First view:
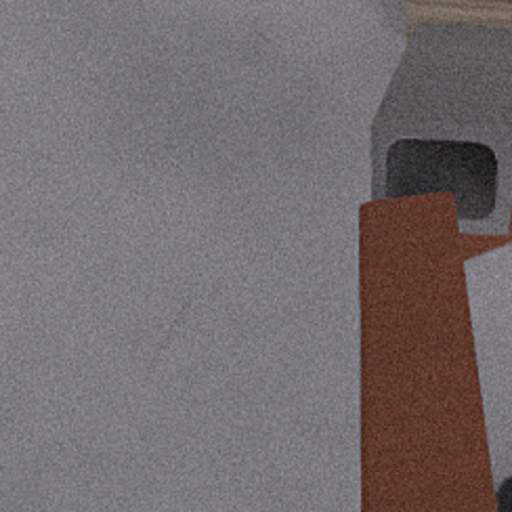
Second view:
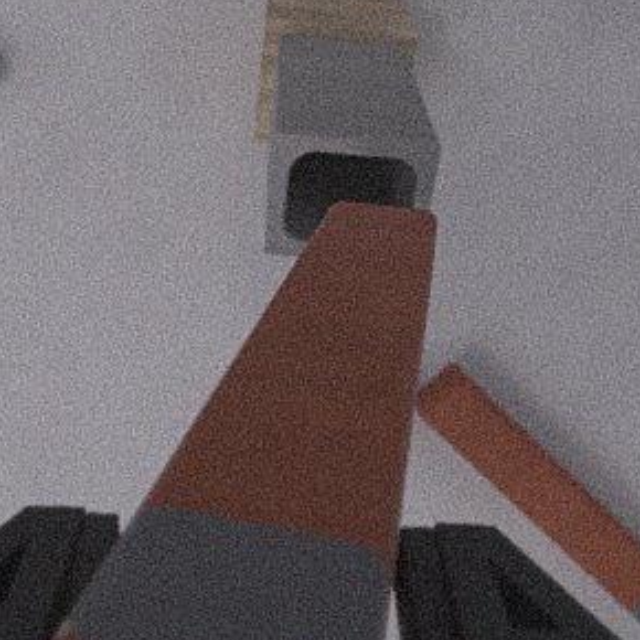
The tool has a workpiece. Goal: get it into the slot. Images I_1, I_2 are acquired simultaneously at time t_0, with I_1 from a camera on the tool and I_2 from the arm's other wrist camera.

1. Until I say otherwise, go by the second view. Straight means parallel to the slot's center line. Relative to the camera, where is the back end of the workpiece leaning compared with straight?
Toward the camera

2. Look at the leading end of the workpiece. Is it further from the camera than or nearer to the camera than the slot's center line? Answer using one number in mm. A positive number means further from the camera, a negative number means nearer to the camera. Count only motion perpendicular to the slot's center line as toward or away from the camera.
1.0

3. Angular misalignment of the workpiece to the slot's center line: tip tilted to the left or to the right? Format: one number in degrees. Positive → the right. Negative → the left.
8.4

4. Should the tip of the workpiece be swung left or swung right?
It should be swung left.

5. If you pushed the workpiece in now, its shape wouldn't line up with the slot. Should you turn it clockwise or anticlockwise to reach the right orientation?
Turn it clockwise.

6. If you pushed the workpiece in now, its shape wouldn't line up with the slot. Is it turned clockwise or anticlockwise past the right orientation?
It's turned anticlockwise past it.

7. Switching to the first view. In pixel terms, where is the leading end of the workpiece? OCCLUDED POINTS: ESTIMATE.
[408, 217]

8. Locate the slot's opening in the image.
[441, 181]

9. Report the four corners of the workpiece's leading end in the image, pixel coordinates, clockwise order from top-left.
[365, 201], [447, 191], [450, 232], [370, 242]

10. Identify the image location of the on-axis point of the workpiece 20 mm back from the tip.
[416, 326]

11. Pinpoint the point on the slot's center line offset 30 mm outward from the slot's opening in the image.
[410, 300]

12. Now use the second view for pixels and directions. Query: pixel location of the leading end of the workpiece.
[380, 242]

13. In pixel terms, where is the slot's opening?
[349, 202]

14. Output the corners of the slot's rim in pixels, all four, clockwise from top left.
[292, 150], [421, 162], [404, 252], [281, 241]

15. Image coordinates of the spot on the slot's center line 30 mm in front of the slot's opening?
[366, 322]

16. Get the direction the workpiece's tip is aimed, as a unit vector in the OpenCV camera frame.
[0.24, -0.22, 0.95]

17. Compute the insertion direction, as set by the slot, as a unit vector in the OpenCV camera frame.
[0.04, -0.45, 0.89]

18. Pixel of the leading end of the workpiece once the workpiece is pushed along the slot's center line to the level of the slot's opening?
[373, 205]

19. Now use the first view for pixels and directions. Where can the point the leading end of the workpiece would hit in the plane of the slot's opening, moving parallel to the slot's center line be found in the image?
[420, 180]

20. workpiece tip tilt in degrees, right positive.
-14.9

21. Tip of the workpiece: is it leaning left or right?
Left.
